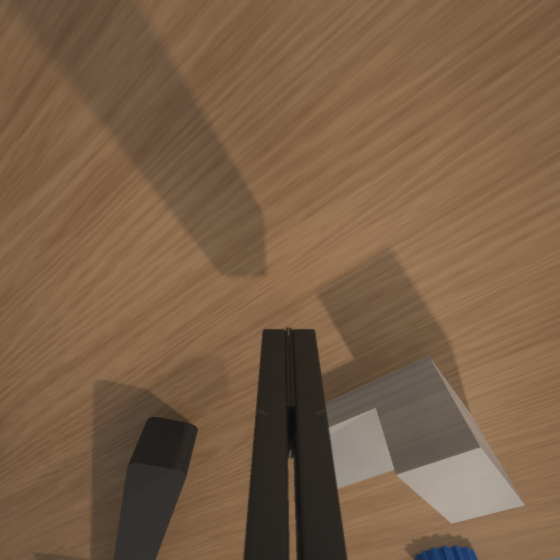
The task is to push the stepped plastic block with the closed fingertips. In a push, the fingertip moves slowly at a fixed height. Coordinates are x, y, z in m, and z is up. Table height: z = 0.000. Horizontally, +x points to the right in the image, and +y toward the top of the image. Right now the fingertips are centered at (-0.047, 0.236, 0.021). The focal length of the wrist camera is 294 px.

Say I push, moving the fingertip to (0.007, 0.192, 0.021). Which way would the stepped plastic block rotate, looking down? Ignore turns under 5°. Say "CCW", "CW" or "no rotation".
CW
